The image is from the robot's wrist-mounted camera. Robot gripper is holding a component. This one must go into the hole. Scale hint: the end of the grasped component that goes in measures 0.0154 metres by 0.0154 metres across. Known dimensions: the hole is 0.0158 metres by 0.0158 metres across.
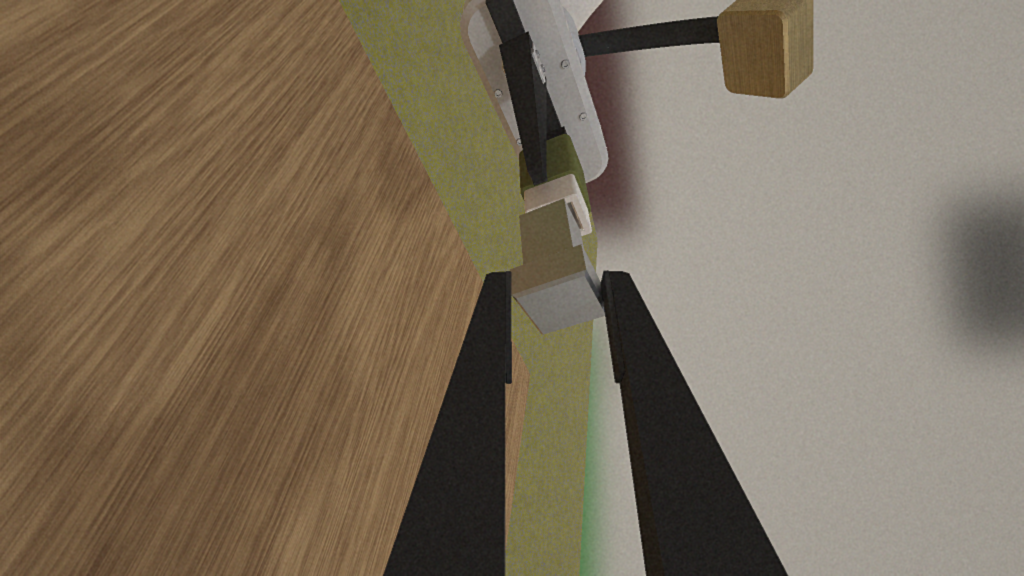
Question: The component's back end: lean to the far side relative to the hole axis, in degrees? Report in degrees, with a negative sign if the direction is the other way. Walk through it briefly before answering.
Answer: If it were straight, the component would be seen about 40° from end-on
It's seen about 43° from end-on
Its back end leans 43 - 40 = 3° to the far side, so its tip points to the near side
So: 3
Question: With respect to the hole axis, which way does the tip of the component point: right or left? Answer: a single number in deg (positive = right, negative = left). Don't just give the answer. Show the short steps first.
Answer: Tip at (550, 221)
30 mm back along its center line: (560, 292)
If it were straight, that would be at (557, 288)
The difference has a component of 2.5 px right
At about 3.51 px/mm, that's 2.5 / 3.51 = 0.7 mm
Its back end leans asin(0.7 / 30) = 1° that way, so its tip points left
So: -1
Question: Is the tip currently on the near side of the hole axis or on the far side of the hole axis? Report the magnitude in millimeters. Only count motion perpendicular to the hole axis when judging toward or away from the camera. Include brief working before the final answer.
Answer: Tip at (550, 221), hole at (559, 222)
Gap along the axis ≈ 40.7 mm
Pushed straight in, it lands at (542, 153)
Its miss has a component of 70.3 px to the near side
Scale that way ≈ 2.0 px/mm
Offset = 70.3 / 2.0 = 35.2 mm
So: 35.2 mm to the near side
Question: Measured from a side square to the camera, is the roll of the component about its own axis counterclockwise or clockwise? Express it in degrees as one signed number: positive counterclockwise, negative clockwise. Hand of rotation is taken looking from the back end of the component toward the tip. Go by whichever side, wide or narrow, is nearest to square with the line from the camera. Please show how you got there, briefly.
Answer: Across its tip, its midline runs from (530, 228) to (569, 214)
Square to the camera, that would run from (529, 224) to (571, 218)
So it's rolled about 16° counterclockwise
So: 16
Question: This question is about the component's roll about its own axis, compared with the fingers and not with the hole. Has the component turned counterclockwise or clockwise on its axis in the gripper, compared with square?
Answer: counterclockwise
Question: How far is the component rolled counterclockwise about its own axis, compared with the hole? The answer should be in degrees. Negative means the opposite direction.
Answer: 2
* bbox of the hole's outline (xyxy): [535, 203, 581, 240]
